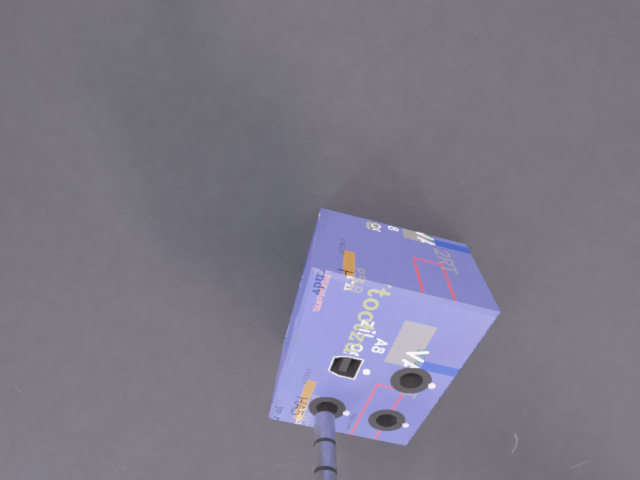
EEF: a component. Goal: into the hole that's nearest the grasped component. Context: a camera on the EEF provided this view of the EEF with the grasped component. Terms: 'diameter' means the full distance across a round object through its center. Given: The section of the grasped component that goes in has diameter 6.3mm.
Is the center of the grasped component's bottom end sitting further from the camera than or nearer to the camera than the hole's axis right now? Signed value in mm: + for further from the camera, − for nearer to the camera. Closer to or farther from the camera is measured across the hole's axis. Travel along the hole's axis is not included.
+0.4
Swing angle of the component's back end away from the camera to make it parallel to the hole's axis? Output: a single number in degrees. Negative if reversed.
+2.9
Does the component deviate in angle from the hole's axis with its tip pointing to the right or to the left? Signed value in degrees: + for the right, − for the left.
-3.6
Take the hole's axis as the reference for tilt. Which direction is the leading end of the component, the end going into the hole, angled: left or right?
left
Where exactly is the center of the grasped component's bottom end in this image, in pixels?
x=324, y=414
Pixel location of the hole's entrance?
x=327, y=408
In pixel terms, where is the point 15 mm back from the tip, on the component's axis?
x=325, y=466
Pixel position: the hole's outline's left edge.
x=315, y=407
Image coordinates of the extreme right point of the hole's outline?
x=338, y=409
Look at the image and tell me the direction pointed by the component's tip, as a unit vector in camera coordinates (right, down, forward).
[-0.01, -0.48, 0.88]
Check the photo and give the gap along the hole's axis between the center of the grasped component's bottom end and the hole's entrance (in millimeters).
2.0 mm
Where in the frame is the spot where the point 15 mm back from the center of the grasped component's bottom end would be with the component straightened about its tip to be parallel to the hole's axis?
x=321, y=467
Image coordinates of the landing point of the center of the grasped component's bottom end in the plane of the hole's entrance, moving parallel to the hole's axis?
x=325, y=408
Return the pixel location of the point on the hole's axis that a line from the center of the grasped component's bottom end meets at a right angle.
x=326, y=414
